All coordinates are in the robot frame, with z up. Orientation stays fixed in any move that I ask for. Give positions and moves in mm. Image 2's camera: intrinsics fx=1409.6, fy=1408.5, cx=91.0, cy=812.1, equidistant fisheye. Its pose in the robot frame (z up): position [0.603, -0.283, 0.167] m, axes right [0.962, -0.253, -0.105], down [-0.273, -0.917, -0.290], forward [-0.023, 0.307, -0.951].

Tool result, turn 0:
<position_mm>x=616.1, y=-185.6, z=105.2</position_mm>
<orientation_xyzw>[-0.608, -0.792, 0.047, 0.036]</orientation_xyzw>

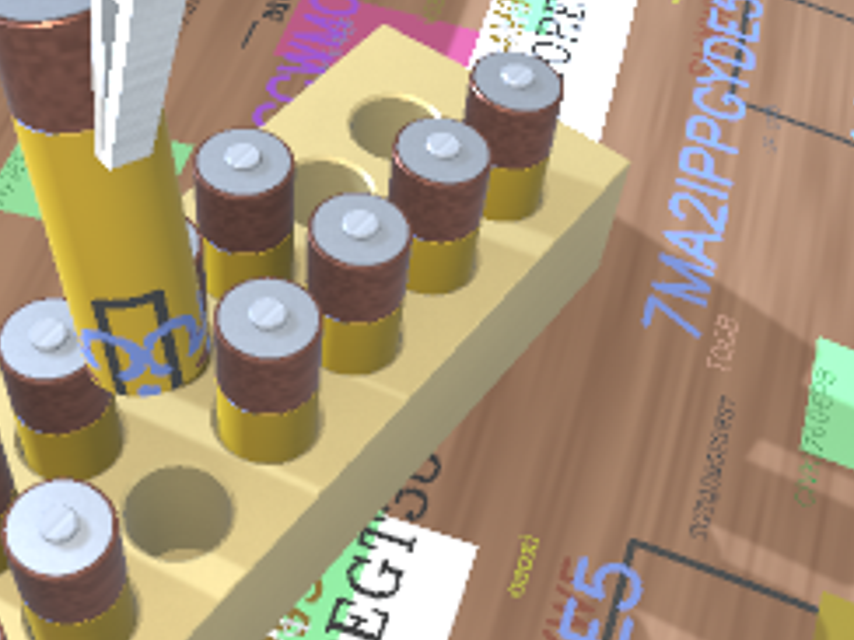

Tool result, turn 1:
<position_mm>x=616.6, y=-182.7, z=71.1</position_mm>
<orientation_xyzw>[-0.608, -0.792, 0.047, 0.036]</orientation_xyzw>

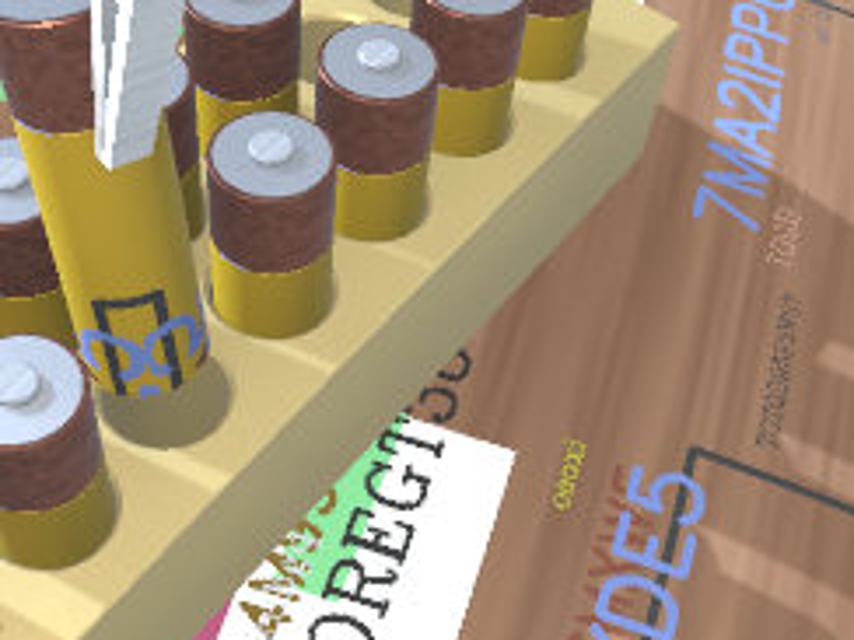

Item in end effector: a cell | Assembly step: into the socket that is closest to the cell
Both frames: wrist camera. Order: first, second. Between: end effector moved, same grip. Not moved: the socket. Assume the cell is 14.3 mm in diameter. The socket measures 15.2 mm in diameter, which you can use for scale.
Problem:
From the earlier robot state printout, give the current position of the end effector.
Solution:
x=616.6, y=-182.7, z=71.1

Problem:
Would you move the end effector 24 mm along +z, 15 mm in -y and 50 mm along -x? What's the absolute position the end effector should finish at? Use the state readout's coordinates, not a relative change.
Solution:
x=566.6, y=-197.7, z=95.1

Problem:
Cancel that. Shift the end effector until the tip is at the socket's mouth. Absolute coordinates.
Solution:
x=617.8, y=-184.5, z=65.2

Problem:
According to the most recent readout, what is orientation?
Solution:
[-0.608, -0.792, 0.047, 0.036]
